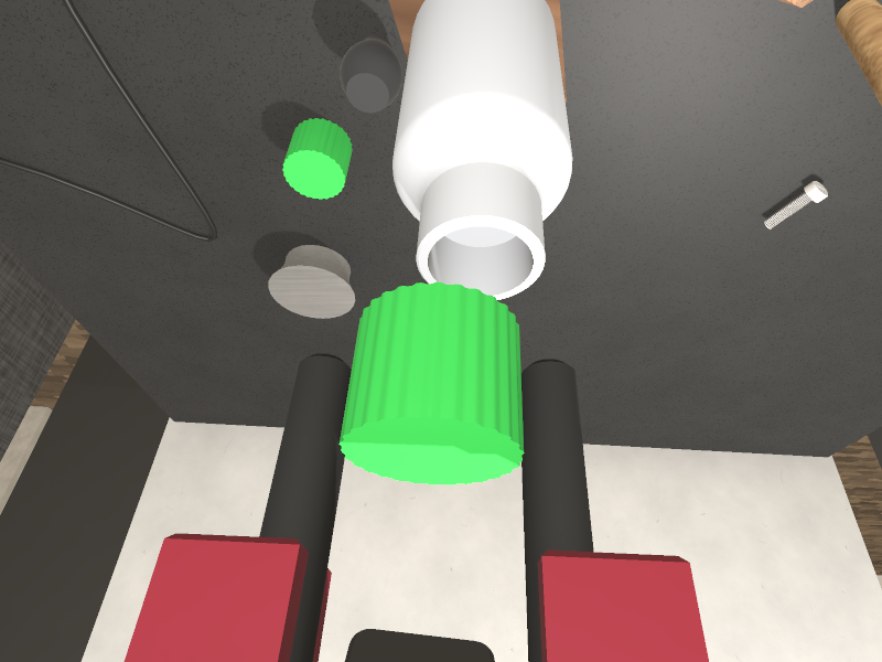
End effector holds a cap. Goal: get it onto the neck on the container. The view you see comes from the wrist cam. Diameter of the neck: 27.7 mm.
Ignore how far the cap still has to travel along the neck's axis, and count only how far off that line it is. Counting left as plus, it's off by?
8.0 mm
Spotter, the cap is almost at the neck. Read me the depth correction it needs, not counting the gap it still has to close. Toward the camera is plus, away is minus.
+2.9 mm
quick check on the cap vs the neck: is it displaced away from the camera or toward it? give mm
away from the camera, 2.9 mm
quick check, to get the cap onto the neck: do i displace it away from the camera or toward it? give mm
toward the camera, 2.9 mm
